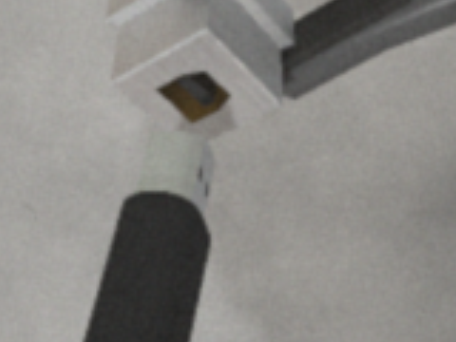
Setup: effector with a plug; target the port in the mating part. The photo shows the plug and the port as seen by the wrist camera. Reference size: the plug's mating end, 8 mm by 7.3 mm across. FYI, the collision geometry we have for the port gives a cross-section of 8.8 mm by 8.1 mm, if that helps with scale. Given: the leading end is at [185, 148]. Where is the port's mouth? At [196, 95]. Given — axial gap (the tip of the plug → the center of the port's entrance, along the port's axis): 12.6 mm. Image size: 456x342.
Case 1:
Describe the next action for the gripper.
Tilt the plug's rear end 8 degrees right and 6 degrees closer to the camera, pivoting on its leading end. Turn it 24 degrees counterclockwise, as seen from its rear end. Move the plug 1.1 mm right and 2.0 mm farther from the camera. Then slide it straight in.

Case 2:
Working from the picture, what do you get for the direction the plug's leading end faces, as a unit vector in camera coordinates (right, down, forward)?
[0.26, -0.77, 0.58]

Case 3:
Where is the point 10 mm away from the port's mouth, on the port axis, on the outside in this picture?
[193, 144]

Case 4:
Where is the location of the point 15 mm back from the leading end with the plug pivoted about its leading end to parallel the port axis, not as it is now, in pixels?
[179, 234]

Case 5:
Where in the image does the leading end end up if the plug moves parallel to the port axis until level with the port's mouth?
[189, 85]
